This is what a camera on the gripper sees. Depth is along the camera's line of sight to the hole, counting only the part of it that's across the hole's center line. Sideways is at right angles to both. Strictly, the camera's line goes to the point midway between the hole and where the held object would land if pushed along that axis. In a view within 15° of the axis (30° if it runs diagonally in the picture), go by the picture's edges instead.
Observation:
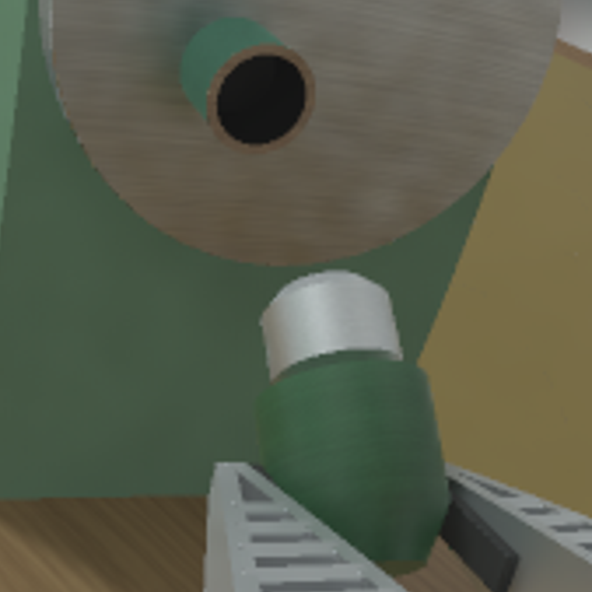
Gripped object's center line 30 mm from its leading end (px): x=360, y=521
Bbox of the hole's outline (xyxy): [216, 54, 306, 145]
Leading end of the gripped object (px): x=321, y=292
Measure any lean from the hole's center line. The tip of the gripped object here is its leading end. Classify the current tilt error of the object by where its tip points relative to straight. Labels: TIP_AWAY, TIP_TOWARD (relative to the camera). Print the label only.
TIP_TOWARD
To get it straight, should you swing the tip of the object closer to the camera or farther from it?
farther
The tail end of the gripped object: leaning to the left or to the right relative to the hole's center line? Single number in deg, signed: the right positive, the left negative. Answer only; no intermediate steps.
-23
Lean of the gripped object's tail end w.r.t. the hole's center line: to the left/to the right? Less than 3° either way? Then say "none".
Left
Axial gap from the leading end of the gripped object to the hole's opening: 56 mm
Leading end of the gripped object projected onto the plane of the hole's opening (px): x=185, y=111
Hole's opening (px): x=262, y=100
